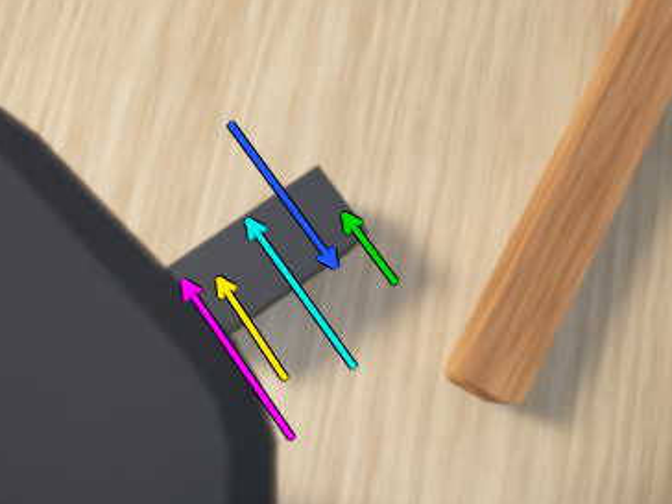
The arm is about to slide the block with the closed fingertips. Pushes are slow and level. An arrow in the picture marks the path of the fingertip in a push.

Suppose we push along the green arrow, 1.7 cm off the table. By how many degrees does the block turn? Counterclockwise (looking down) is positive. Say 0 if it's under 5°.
26

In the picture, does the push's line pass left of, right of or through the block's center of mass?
Right of it

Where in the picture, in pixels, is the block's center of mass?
(262, 260)

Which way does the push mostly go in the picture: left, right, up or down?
up

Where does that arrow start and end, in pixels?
From (394, 281) to (344, 215)
